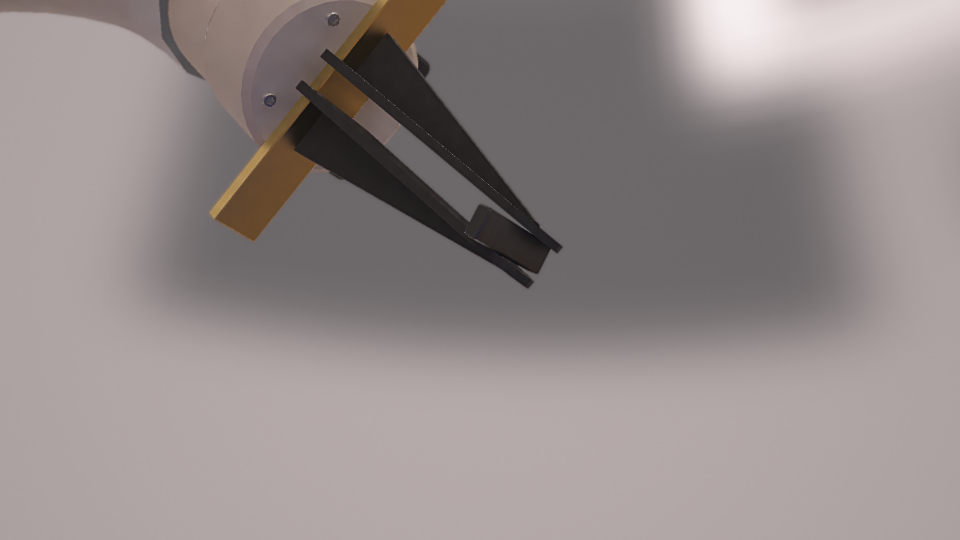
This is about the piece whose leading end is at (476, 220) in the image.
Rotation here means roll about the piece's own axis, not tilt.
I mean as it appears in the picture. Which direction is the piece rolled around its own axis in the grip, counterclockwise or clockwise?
Counterclockwise
